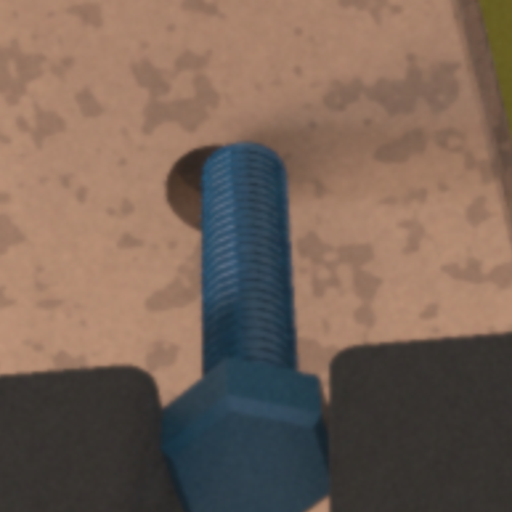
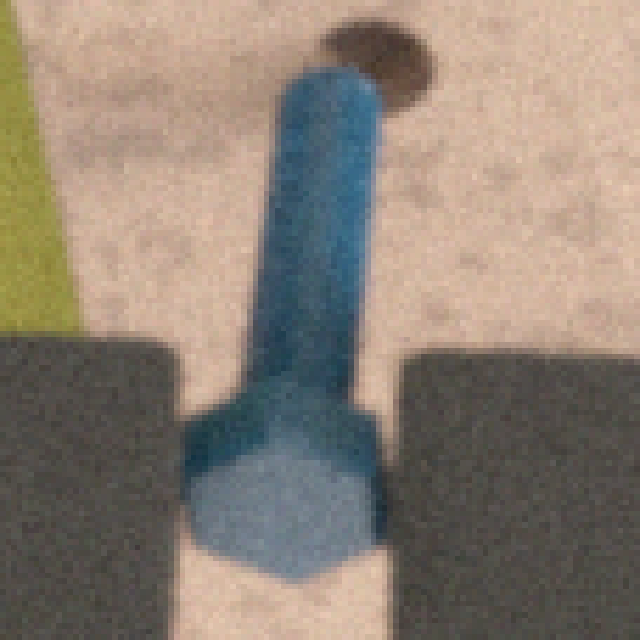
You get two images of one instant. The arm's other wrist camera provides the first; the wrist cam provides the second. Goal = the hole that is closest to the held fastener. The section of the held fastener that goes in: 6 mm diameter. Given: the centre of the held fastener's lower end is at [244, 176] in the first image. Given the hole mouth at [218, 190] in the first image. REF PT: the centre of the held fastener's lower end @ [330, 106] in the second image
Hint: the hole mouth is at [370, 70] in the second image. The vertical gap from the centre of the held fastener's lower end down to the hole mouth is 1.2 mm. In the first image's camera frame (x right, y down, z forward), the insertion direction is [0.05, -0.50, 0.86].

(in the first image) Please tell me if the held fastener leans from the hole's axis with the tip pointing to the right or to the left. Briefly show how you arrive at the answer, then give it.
Tip at [244, 176]
30 mm back along its center line: [252, 471]
If it were straight, that would be at [219, 456]
The difference has a component of 34.6 px to the right
At about 17.84 px/mm, that's 34.6 / 17.84 = 1.9 mm
Its rear end leans asin(1.9 / 30) = 4° that way, so its tip points to the left
So: left

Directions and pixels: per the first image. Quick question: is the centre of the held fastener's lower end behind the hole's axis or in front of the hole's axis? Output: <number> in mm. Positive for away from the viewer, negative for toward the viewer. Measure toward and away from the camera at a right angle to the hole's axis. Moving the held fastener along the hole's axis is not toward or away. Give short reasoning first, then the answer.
The first image: tip at [244, 176], hole at [218, 190]
The second image: tip at [330, 106], hole at [370, 70]
Let g be the gap along the axis, d the offset away from the first image's camera, and s the offset to the right in the first image
s ≈ 1.7 mm
In the first image it looks -1.1 mm out along the axis: 0.53 g + 0.85 d - 0.01 s = -1.1
In the second image it looks 2.0 mm out along the axis: 0.65 g - 0.73 d - 0.19 s = 2.0
Solving: g = 1.3 mm, d = -2.1 mm
So: -2.1

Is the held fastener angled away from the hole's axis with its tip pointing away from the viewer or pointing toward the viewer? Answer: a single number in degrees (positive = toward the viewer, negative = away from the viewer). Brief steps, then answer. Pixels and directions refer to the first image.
Tip at [244, 176]
30 mm back along its center line: [252, 471]
If it were straight, that would be at [219, 456]
The difference has a component of 12.4 px away from the viewer
At about 14.04 px/mm, that's 12.4 / 14.04 = 0.9 mm
Its rear end leans asin(0.9 / 30) = 2° that way, so its tip points toward the viewer
So: 2

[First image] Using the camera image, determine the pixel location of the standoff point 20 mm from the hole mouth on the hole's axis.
[199, 364]

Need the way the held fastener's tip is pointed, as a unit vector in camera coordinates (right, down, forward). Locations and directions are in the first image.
[-0.01, -0.53, 0.85]

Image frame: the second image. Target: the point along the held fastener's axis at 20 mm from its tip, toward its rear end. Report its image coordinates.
[300, 362]

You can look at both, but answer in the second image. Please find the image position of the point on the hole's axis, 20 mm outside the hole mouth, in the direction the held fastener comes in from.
[366, 335]

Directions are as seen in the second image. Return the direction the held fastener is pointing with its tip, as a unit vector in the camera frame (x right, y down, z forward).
[0.09, -0.61, 0.78]

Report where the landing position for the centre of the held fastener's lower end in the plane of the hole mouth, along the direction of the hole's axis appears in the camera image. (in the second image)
[331, 91]

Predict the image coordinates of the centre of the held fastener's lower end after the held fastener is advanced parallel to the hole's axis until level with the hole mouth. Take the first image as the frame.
[245, 166]
